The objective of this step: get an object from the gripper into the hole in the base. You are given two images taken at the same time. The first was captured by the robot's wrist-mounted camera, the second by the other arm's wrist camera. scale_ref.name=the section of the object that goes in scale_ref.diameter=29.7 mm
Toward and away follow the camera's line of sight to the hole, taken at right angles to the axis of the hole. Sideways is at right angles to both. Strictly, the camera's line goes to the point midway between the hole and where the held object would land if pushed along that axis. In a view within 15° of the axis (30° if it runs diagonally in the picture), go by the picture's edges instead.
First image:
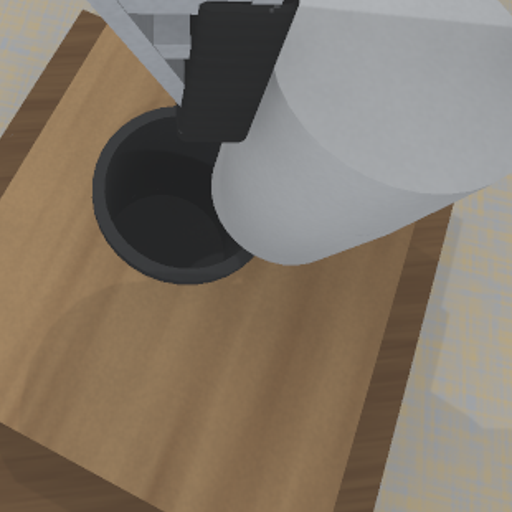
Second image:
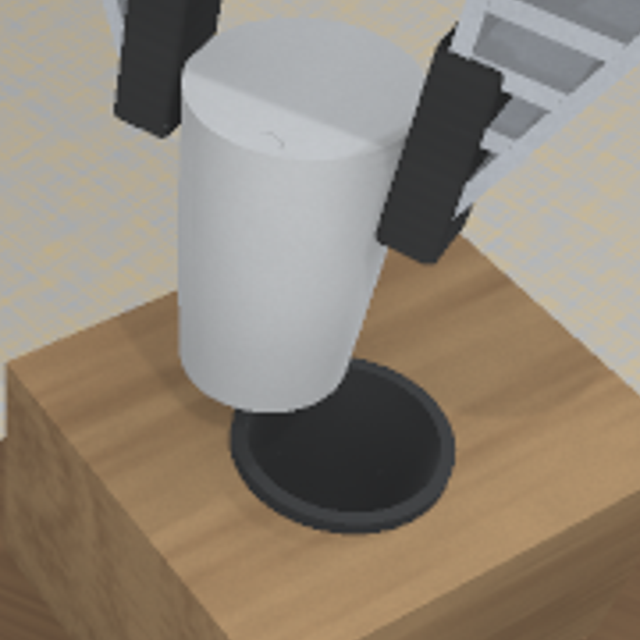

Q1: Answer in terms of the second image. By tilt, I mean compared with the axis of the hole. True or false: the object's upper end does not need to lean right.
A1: false
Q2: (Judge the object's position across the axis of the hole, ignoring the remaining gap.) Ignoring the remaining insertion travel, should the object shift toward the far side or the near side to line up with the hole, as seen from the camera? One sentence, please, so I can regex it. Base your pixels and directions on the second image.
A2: It should shift toward the near side.
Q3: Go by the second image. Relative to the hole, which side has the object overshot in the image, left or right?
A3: Left
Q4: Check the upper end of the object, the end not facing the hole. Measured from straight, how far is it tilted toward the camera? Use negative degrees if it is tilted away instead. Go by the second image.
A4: -2°
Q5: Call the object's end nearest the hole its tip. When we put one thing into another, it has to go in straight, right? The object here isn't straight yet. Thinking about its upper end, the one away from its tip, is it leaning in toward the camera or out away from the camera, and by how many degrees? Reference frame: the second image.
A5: Out away from the camera, 2 degrees.
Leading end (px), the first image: (283, 192)
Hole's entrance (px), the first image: (185, 188)
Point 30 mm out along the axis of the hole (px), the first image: (209, 114)
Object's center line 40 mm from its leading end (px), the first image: (386, 83)
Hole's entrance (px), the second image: (343, 436)
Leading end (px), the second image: (263, 353)
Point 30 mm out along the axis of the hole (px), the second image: (387, 286)
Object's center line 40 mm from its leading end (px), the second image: (298, 122)
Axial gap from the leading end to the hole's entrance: 6.1 mm
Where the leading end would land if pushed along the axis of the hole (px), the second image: (257, 381)
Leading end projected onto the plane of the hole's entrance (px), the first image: (274, 203)
